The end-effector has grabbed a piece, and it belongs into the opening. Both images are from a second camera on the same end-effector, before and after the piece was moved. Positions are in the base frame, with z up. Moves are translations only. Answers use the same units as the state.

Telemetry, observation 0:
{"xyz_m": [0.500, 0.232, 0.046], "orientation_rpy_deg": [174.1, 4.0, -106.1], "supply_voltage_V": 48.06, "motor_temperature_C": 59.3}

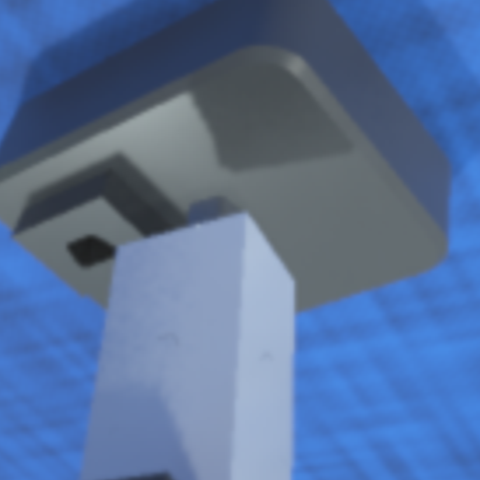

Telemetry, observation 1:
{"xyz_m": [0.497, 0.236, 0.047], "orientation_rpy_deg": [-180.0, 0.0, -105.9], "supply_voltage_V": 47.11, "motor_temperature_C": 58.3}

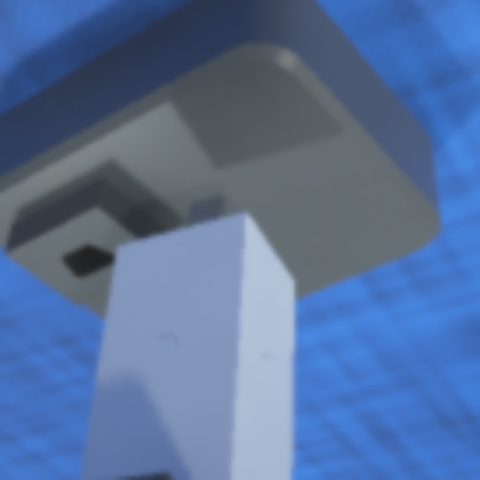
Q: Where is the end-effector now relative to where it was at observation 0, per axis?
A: [-0.003, 0.004, 0.001]

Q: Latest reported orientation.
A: [-180.0, 0.0, -105.9]

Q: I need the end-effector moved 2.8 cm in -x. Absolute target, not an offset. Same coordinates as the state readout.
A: [0.469, 0.236, 0.047]

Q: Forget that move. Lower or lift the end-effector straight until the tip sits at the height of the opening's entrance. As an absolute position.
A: [0.497, 0.236, 0.046]
